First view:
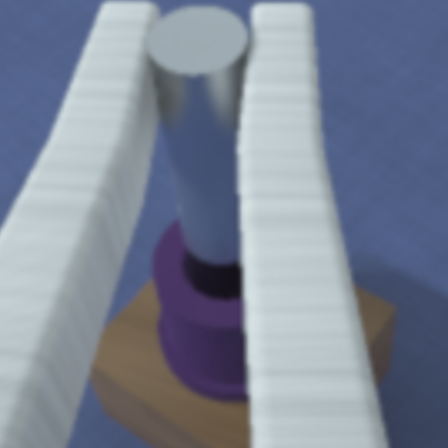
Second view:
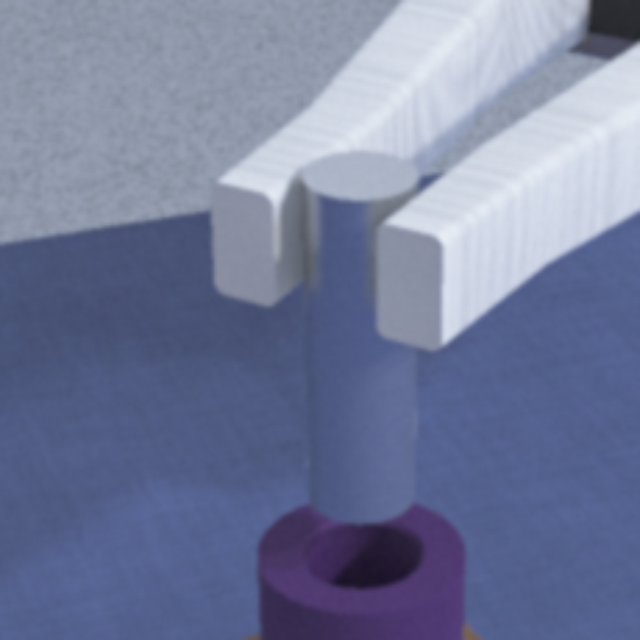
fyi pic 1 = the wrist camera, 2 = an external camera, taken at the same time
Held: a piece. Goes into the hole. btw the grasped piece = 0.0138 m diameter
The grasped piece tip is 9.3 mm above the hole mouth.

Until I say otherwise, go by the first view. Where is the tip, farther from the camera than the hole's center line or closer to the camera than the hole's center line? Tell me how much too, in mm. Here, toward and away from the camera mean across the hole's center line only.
0.3 mm farther
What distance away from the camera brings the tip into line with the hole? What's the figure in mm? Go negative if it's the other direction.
-0.3
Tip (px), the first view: [223, 230]
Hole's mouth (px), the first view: [227, 261]
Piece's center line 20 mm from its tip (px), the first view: [212, 156]
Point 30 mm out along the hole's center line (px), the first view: [212, 154]
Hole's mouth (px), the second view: [361, 552]
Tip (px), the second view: [360, 493]
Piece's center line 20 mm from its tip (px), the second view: [360, 358]
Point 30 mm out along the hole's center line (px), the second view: [360, 353]
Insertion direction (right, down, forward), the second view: [-0.02, 0.85, 0.53]
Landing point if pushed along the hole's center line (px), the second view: [361, 553]
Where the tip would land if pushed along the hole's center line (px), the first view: [227, 260]
